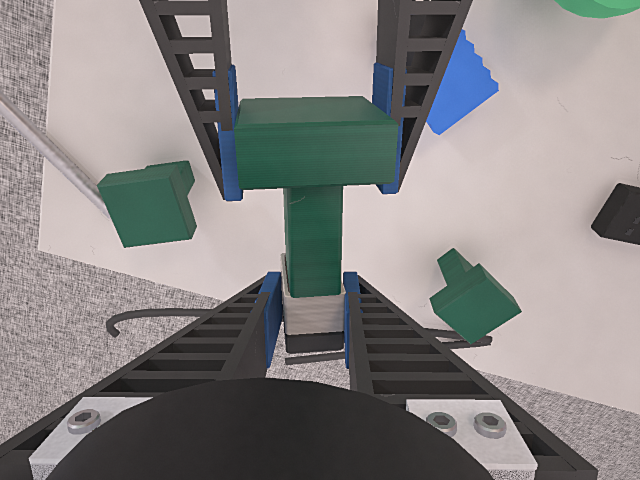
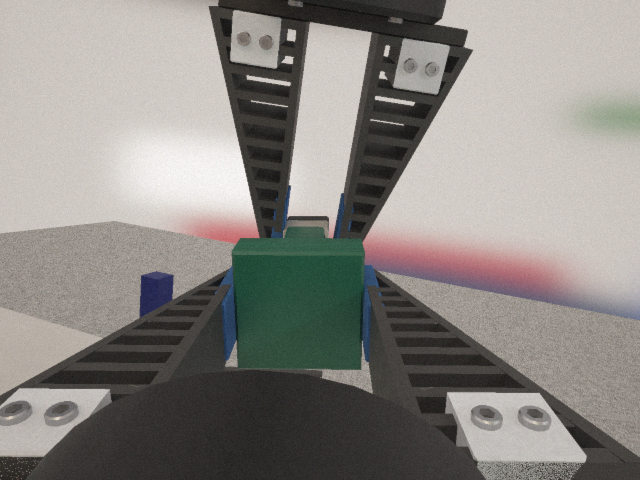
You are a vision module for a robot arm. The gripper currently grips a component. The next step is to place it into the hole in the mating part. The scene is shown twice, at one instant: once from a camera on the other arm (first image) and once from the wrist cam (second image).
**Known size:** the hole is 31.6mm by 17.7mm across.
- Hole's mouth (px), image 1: (310, 271)
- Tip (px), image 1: (311, 273)
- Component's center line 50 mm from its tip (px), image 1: (309, 132)
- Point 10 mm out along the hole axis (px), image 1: (310, 245)
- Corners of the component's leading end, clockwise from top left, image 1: (285, 254), (328, 251), (341, 294), (290, 298)
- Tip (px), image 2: (305, 259)
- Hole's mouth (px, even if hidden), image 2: (306, 265)
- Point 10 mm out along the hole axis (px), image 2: (304, 274)
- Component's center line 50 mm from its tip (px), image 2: (299, 305)
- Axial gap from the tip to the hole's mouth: 1 mm
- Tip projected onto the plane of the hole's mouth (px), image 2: (305, 258)
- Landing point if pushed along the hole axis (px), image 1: (311, 275)
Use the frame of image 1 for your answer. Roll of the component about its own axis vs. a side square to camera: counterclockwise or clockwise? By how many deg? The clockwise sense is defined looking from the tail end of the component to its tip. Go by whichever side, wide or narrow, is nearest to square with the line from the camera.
Counterclockwise, 6°
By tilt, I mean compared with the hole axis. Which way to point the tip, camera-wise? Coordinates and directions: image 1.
Toward the camera.
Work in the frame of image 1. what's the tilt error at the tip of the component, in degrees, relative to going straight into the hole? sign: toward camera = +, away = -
-3°
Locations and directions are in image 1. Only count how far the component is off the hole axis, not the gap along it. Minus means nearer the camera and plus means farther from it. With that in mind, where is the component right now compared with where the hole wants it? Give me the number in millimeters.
-3 mm
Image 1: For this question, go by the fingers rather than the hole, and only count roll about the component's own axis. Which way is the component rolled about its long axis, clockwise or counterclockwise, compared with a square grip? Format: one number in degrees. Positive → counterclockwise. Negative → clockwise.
0
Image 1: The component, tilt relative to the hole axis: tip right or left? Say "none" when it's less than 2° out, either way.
none
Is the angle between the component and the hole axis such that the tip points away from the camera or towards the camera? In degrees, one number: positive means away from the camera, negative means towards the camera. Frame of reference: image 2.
+3
